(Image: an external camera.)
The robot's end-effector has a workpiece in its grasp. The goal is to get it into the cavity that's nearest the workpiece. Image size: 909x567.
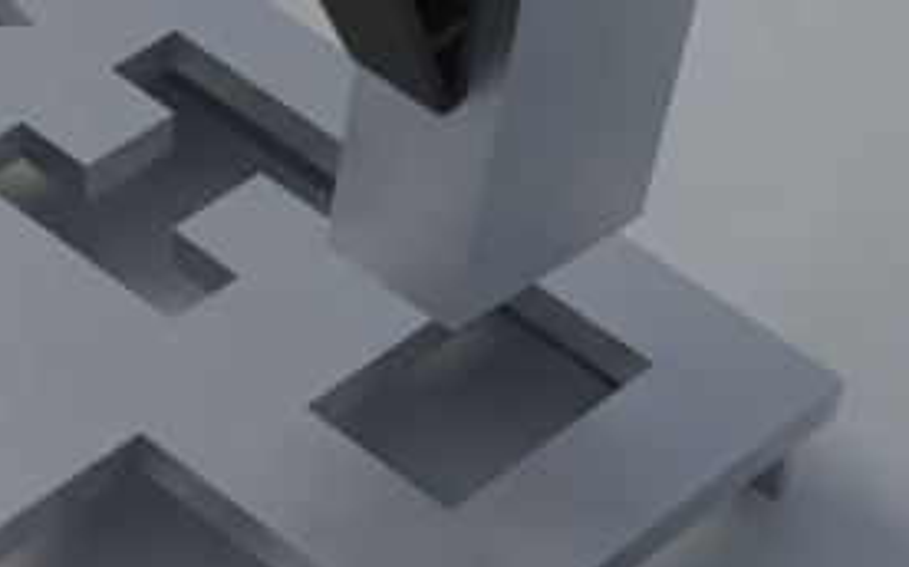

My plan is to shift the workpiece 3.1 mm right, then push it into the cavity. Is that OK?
Not yet. Swing the workpiece's top 2° left and 3° towards the camera, pivoting on its tip. Then make that move, and guide it straight in.
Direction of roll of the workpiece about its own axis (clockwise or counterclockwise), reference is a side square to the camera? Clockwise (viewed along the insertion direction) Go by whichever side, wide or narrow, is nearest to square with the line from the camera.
Clockwise
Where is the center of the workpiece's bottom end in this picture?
(484, 235)
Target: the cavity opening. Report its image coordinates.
(481, 385)
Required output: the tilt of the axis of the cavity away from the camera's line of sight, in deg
47°
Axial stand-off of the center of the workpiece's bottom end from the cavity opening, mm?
28.2 mm
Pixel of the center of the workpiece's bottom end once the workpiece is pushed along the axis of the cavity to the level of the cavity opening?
(461, 378)
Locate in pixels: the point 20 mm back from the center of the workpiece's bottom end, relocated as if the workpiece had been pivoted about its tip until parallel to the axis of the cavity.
(501, 125)
